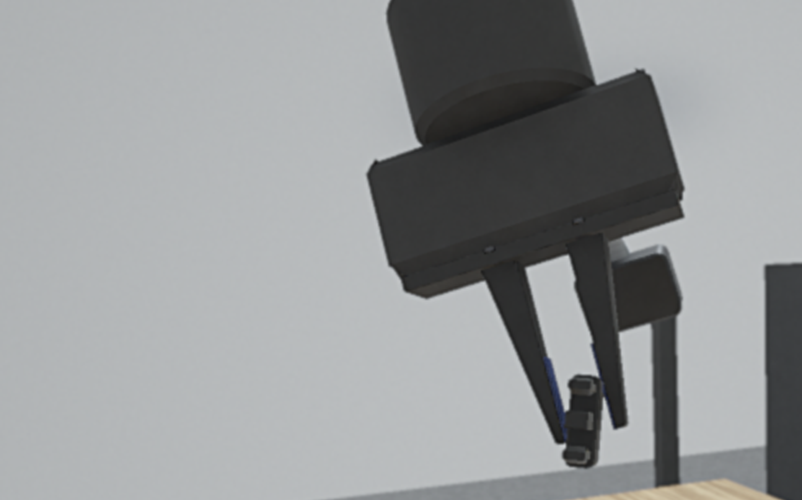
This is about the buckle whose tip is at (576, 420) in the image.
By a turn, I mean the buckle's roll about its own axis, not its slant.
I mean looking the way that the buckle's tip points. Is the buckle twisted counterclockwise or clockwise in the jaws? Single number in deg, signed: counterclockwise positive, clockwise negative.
+20
